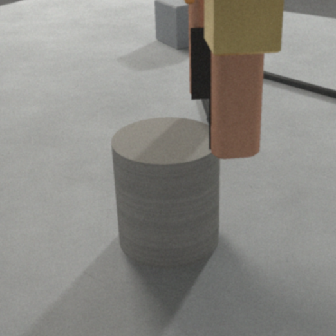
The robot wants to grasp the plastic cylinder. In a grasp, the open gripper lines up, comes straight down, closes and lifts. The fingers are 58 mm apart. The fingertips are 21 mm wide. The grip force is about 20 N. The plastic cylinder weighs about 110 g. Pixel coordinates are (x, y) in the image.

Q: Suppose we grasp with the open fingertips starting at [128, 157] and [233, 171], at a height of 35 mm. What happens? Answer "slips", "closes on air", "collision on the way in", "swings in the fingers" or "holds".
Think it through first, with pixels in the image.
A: Way in: clear.
The fingers overlap it by 23 mm from their tips.
Width at the pads: 49 mm
Once gripped, the pads press on it about 15° from head-on.
Weight: about 110 g
Center of mass: [167, 190], 18 mm horizontally from the middle of where it's gripped
The pads can hold that.
Answer: holds
